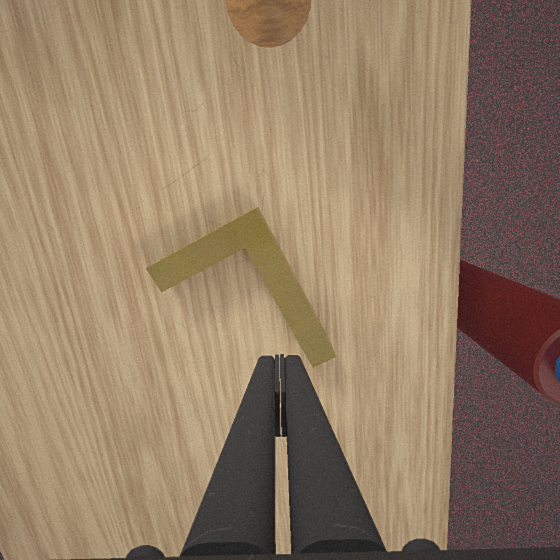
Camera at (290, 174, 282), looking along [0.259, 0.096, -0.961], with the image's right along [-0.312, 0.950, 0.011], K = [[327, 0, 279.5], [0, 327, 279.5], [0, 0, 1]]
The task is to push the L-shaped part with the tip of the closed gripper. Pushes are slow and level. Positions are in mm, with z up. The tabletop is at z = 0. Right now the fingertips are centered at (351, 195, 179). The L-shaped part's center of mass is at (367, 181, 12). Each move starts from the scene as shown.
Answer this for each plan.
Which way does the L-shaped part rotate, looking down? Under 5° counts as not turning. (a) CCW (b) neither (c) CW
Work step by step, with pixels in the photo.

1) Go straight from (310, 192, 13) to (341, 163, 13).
Center of mass: (255, 277)
Path: (289, 217) to (243, 242)
Looking along the push, its line passes 31 mm right of the center of mass.
Pushing on the right turns it counterclockwise.
Answer: a

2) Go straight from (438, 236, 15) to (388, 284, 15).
Center of mass: (255, 277)
Path: (290, 367) to (359, 334)
Looking along the push, its line passes 89 mm right of the center of mass.
Pushing on the right turns it counterclockwise.
Answer: a
